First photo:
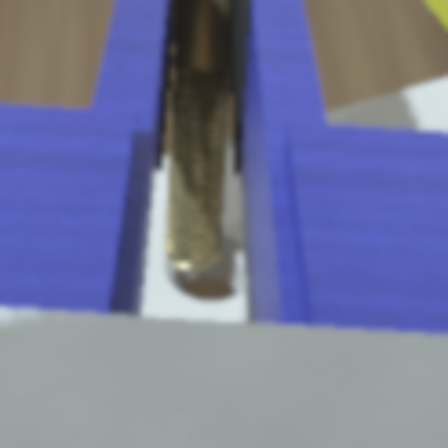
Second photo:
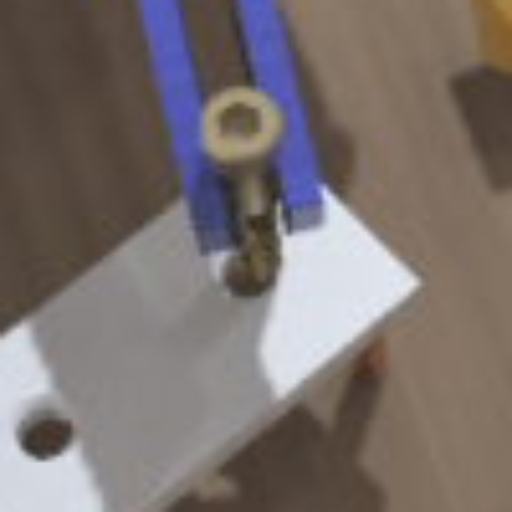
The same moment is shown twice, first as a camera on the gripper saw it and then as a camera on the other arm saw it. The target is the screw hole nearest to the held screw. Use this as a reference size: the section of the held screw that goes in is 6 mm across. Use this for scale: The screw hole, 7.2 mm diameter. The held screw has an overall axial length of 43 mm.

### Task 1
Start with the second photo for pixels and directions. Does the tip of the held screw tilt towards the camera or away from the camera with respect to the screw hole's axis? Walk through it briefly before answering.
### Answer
If it were straight, the held screw would be seen about 27° from end-on
It's seen about 21° from end-on
Its back end leans 27 - 21 = 6° towards the camera, so its tip points away from the camera
Final answer: Away
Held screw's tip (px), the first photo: x=192, y=252
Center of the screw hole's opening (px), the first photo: x=210, y=266
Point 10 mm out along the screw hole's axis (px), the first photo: x=216, y=187
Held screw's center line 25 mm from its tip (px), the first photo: x=204, y=31
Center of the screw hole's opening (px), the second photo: x=246, y=268
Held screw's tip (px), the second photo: x=260, y=259
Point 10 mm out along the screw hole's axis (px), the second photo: x=239, y=233
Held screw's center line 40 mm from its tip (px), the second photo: x=241, y=134
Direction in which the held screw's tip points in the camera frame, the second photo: [0.04, 0.43, 0.90]
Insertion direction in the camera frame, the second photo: [0.07, 0.52, 0.85]
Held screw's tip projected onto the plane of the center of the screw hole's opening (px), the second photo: x=261, y=265
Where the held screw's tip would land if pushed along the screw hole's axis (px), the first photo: x=191, y=265

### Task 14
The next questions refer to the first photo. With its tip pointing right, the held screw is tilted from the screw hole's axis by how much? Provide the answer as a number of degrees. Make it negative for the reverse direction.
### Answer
+1
